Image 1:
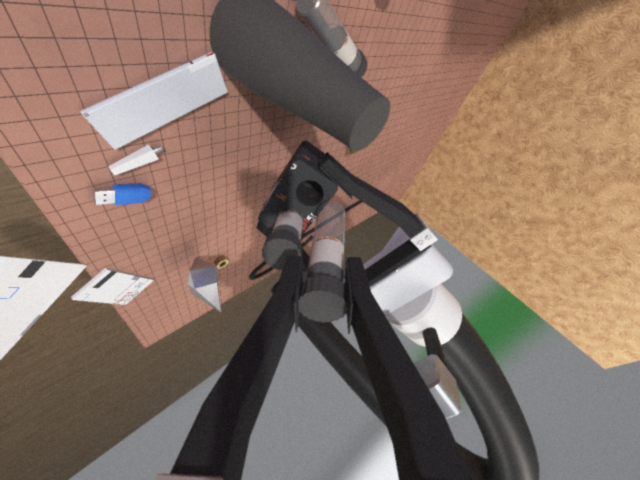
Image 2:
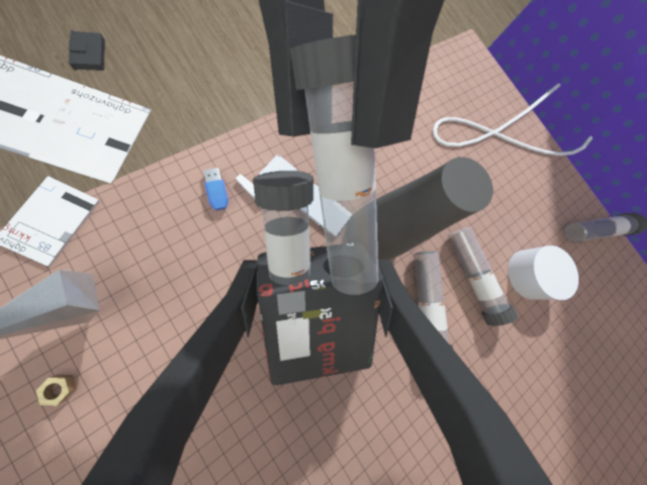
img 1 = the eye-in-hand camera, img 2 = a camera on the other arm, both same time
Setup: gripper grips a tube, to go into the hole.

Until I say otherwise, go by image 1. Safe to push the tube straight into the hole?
Not yet. Tilt the tube's back end 3.1° right and 6.9° to the near side, pivoting on its tip. Shift the tube 17.6 mm left and 11.9 mm to the near side. Then slide it straight in.

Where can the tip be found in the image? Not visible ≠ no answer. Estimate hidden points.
(331, 211)

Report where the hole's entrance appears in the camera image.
(309, 193)

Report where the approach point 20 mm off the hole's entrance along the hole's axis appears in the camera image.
(308, 204)

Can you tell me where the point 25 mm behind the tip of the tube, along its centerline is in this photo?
(329, 231)

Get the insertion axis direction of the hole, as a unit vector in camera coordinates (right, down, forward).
[0.04, -0.52, 0.86]

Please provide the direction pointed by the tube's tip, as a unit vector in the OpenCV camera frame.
[0.10, -0.61, 0.79]

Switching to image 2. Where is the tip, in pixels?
(354, 280)

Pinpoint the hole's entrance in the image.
(343, 265)

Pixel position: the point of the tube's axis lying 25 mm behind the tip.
(350, 233)

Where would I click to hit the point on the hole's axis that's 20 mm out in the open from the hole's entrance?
(344, 232)

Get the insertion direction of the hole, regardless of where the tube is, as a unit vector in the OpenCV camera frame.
[0.01, 0.88, 0.47]

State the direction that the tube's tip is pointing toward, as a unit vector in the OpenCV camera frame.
[0.14, 0.86, 0.50]

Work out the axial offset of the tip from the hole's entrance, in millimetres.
6.2

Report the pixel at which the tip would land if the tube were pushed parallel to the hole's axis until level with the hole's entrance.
(354, 290)

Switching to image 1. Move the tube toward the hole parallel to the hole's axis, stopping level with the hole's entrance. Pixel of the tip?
(331, 208)

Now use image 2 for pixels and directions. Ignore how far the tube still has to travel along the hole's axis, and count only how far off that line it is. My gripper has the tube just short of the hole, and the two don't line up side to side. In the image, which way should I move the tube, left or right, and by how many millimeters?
Left, 6.1 mm
